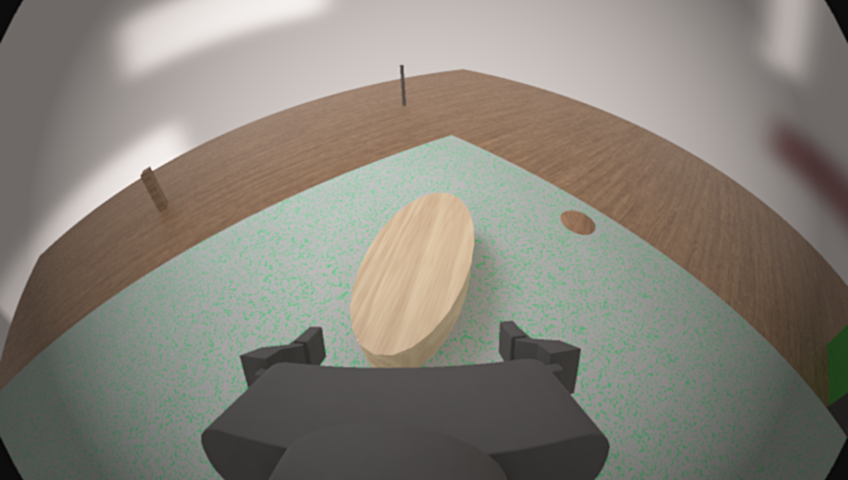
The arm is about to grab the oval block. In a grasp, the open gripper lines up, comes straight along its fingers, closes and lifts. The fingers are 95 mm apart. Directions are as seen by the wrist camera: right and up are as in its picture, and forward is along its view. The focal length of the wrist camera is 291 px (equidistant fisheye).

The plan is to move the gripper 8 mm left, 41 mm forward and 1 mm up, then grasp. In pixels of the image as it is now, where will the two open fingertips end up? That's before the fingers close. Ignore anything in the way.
(333, 320) and (472, 317)

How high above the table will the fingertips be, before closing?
35 mm

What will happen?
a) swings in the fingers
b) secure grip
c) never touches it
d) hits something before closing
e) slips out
e
